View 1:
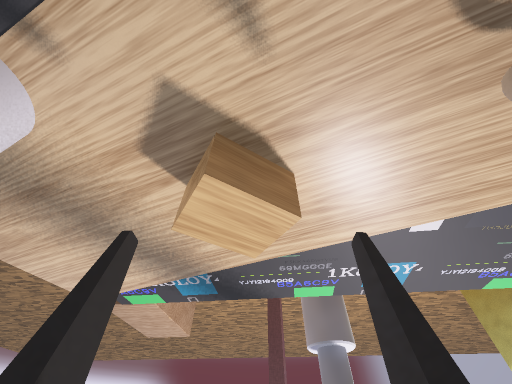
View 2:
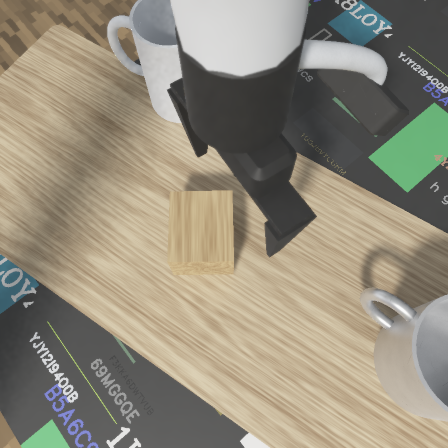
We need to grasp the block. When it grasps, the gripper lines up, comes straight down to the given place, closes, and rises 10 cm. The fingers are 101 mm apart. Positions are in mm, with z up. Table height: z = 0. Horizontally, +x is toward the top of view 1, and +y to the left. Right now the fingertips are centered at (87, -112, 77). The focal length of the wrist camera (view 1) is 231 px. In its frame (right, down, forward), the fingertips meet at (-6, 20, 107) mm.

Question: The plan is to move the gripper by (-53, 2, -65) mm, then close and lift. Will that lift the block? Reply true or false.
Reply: false
